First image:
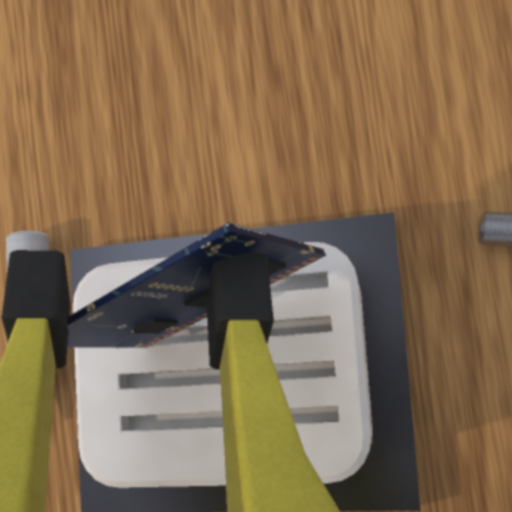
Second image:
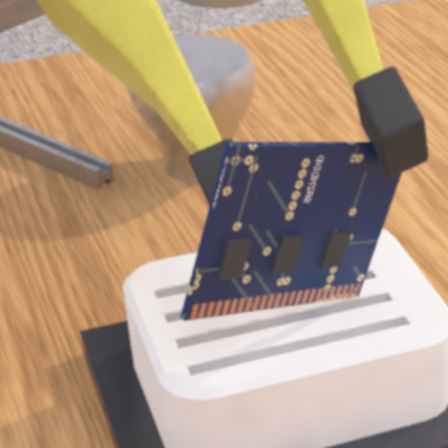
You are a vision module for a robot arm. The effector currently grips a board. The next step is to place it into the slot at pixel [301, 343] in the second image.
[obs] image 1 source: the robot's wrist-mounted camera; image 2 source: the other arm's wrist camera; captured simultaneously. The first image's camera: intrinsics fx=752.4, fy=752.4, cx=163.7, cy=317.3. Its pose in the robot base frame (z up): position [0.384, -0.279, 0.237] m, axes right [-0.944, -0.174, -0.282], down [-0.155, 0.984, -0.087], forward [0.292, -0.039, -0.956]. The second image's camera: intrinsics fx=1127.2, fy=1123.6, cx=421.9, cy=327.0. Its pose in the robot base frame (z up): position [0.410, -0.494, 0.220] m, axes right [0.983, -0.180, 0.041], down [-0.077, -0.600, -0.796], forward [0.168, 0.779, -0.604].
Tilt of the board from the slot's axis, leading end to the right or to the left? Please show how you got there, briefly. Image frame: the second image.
Leading end at (275,306)
30 mm back along its center line: (313,185)
If it were straight, that would be at (270,188)
The difference has a component of 43.3 px to the right
At about 4.87 px/mm, that's 43.3 / 4.87 = 8.9 mm
Its back end leans asin(8.9 / 30) = 17° that way, so its leading end points to the left
Answer: left
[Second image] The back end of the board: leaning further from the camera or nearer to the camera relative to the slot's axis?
further
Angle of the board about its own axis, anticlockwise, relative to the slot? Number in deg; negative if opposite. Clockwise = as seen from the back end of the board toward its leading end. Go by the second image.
18
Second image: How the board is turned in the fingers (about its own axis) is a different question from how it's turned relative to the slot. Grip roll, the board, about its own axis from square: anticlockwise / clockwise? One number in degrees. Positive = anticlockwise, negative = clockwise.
23
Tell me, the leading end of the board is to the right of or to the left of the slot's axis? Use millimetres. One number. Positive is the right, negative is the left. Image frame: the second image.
-5.4
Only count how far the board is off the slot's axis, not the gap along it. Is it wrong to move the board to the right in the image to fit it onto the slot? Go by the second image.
No
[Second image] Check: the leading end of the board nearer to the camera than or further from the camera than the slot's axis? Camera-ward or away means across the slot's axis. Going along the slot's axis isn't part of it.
further
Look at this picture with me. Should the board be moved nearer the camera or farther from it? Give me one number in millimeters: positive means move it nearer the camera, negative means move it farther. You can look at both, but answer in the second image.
+2.8 mm
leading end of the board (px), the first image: (229,302)
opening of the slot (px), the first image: (217,289)
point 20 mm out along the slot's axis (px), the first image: (196,278)
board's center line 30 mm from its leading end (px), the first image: (150,294)
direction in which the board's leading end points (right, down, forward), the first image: [0.57, 0.03, 0.82]
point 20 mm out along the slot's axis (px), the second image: (299,269)
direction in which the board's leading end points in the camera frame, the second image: [-0.32, 0.84, 0.45]
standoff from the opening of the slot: 8.5 mm
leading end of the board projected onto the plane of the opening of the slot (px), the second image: (276,337)
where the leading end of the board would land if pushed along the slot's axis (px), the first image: (236,306)
